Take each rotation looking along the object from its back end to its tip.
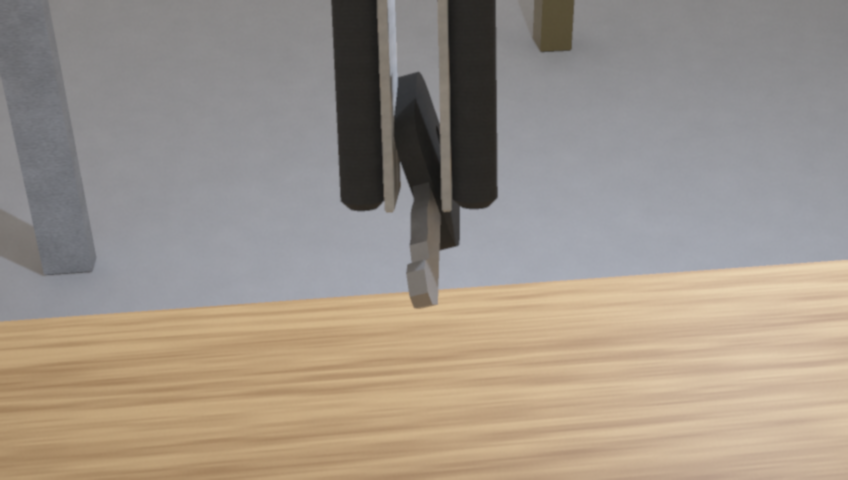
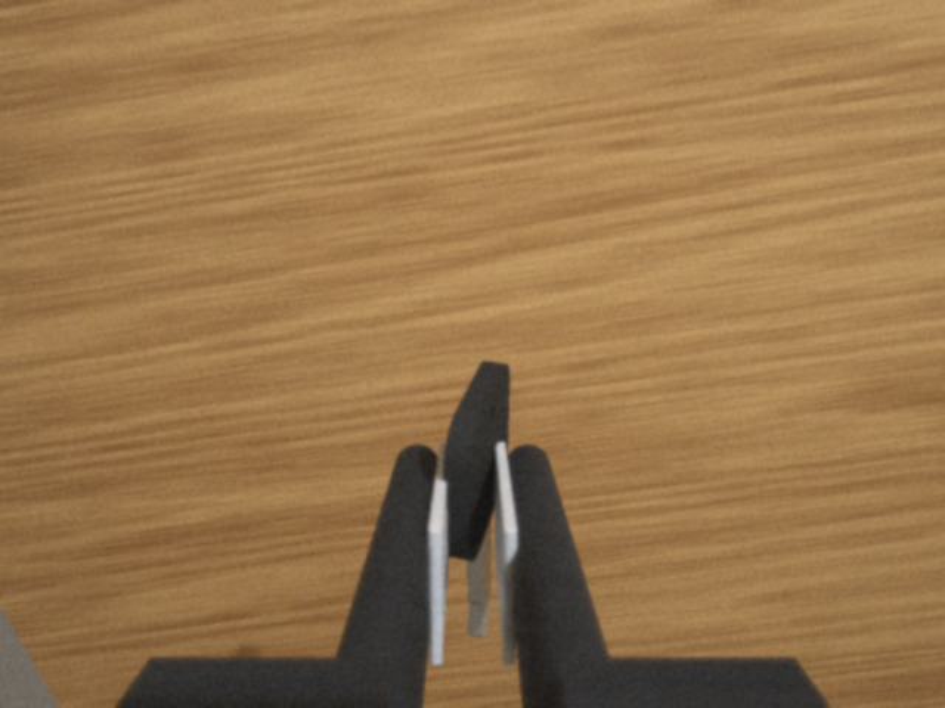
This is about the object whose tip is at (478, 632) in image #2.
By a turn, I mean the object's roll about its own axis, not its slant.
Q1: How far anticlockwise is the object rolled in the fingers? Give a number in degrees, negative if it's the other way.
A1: -15
